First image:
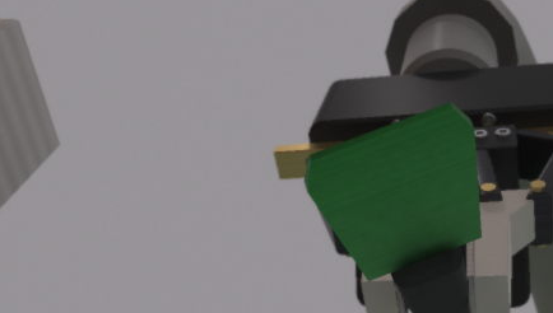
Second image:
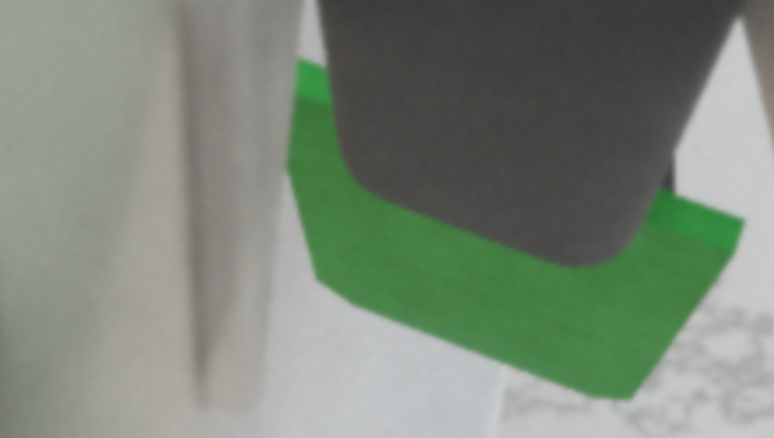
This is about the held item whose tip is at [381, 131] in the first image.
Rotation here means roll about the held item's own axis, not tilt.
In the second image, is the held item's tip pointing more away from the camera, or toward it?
away

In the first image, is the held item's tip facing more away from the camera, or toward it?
toward

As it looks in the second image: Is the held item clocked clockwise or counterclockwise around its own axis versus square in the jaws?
clockwise
